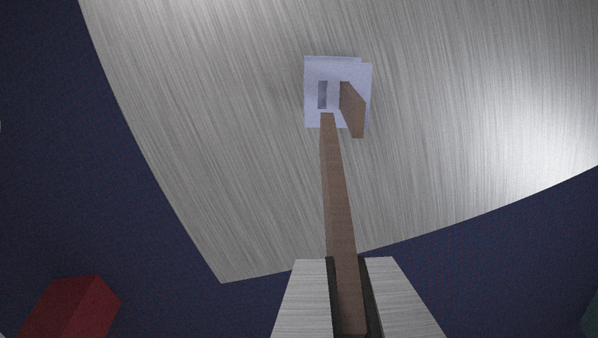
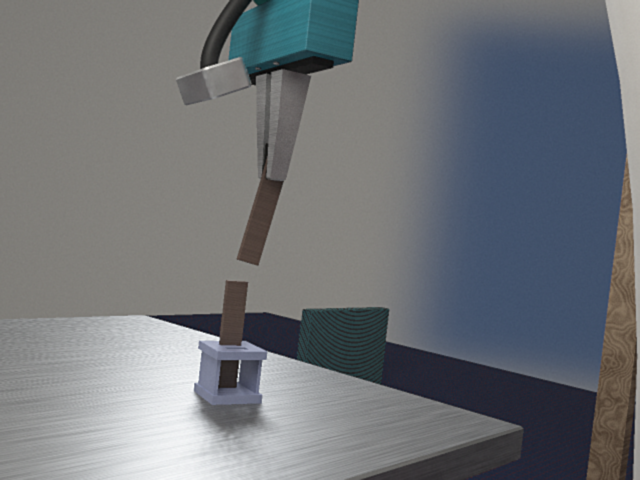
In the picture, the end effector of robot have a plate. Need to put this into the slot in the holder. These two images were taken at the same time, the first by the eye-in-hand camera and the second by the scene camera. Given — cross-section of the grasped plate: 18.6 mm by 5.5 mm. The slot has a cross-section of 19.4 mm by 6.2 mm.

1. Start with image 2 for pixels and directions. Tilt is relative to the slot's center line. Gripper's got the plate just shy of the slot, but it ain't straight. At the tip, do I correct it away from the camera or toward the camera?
Away
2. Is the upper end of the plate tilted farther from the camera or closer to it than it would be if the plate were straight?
farther
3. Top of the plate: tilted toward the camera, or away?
Away
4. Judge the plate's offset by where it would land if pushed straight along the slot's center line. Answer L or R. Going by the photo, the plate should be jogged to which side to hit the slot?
L
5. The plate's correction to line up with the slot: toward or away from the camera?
Away
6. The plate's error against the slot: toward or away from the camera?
Toward
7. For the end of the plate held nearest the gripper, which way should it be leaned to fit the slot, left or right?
left
